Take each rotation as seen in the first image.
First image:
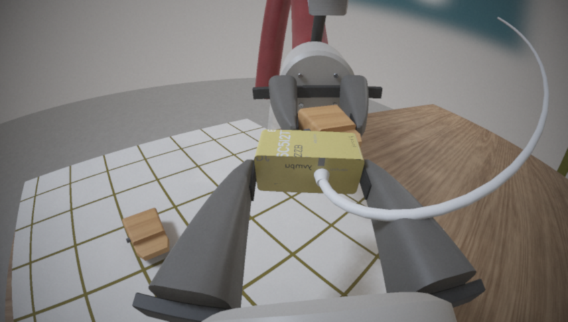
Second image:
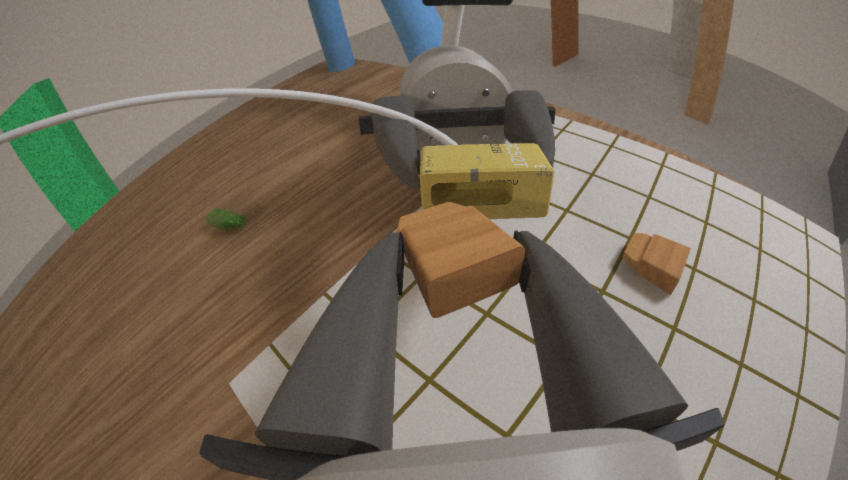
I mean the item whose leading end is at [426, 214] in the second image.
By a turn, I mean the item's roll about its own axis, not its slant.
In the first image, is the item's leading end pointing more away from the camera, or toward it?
Toward

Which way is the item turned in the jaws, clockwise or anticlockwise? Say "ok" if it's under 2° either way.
Clockwise
